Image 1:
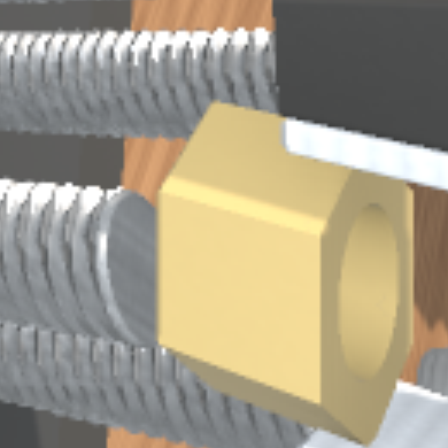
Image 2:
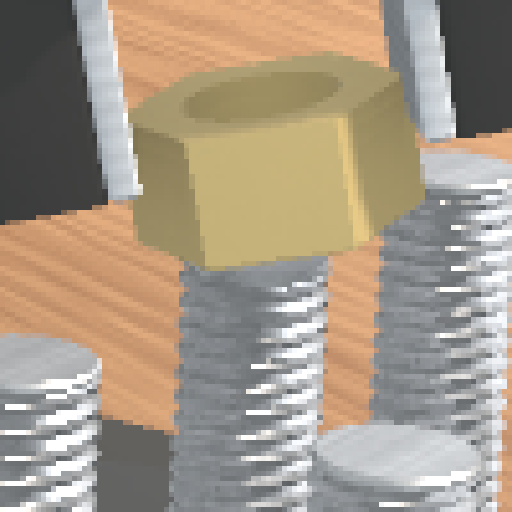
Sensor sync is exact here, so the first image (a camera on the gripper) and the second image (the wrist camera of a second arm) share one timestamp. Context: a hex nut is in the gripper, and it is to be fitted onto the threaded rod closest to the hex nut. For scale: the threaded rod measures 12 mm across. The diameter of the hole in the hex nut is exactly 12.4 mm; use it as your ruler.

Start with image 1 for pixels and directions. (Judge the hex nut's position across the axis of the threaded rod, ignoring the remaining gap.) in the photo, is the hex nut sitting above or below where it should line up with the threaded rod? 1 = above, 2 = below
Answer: 1
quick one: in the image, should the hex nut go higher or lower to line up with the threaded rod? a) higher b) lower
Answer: b
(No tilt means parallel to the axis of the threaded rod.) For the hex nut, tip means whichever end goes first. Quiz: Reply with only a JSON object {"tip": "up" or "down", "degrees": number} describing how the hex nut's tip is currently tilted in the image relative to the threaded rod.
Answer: {"tip": "up", "degrees": 11.4}
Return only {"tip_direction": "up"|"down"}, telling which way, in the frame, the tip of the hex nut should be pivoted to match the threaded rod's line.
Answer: {"tip_direction": "down"}
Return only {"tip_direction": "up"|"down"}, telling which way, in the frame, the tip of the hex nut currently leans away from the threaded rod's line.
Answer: {"tip_direction": "up"}
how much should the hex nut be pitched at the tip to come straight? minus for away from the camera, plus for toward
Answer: -4.1°
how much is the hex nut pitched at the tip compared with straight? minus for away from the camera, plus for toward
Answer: +4.1°
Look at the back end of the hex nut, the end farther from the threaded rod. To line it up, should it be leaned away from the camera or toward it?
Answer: Toward it
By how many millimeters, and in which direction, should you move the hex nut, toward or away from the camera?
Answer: 3.2 mm toward the camera
